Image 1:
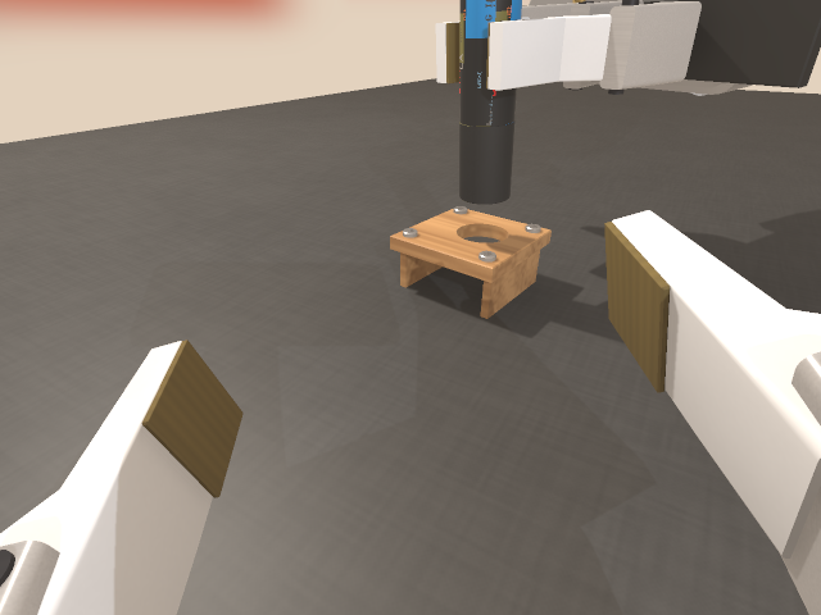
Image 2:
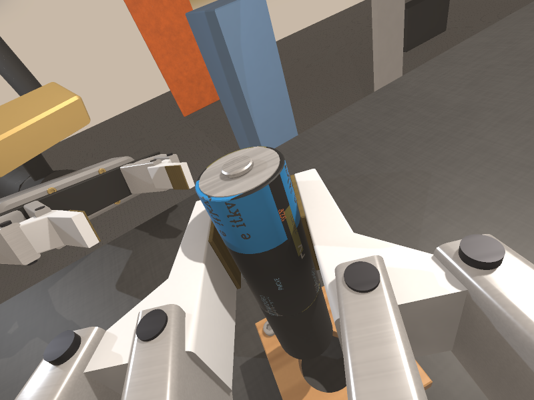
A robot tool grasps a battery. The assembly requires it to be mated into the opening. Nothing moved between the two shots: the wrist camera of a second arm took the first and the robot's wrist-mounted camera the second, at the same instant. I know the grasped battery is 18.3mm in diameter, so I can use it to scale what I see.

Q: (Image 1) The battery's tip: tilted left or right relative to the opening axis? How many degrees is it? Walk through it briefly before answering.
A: Tip at [484, 196]
50 mm back along its center line: [489, 38]
If it were straight, that would be at [498, 38]
The difference has a component of 8.4 px left
At about 3.27 px/mm, that's 8.4 / 3.27 = 2.6 mm
Its top leans asin(2.6 / 50) = 3° that way, so its tip points right
Answer: Right, 3 degrees
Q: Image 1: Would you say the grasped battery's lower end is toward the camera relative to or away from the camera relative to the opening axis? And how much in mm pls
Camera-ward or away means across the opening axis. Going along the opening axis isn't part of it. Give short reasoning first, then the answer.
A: Image 1: tip at [484, 196], opening at [482, 232]
Image 2: tip at [305, 330], opening at [326, 358]
Let g be the gap along the axis, d the offset away from image 1's camera, and s the offset to the right in image 1
s ≈ -0.3 mm
In image 1 it looks 13.1 mm out along the axis: 0.93 g + 0.36 d = 13.1
In image 2 it looks 9.6 mm out along the axis: 0.32 g - 0.76 d - 0.56 s = 9.6
Solving: g = 16.2 mm, d = -5.6 mm
Answer: Toward, 5.6 mm
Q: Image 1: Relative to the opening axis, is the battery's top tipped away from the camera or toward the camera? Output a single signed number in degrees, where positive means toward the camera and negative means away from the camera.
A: 2
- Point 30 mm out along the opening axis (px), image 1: [489, 154]
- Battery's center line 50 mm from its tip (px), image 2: [261, 224]
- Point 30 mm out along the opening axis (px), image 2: [311, 322]
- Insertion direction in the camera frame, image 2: [0.27, 0.72, 0.64]
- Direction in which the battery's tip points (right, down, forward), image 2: [0.28, 0.76, 0.58]
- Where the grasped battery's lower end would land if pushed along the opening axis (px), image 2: [313, 348]
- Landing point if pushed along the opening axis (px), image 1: [481, 238]
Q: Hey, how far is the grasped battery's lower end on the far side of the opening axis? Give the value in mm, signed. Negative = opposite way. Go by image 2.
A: 4.8
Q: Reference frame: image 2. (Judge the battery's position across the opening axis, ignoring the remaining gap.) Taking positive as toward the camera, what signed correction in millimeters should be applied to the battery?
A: +4.8 mm
